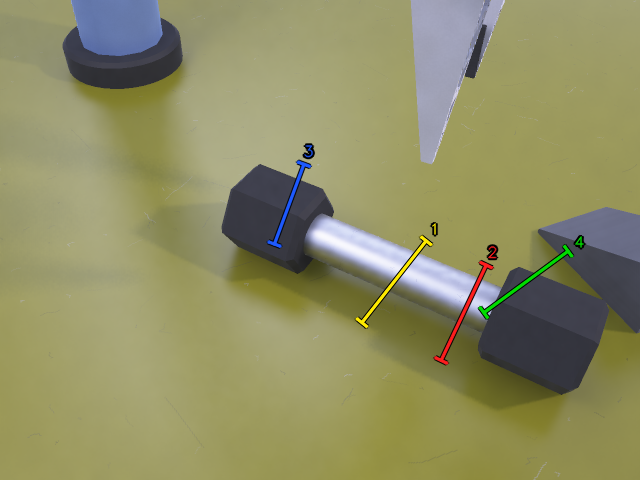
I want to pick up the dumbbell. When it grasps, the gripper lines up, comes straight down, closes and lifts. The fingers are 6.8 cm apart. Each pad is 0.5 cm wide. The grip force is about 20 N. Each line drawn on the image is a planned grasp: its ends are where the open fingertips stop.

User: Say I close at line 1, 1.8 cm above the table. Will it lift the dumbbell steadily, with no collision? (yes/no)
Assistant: yes
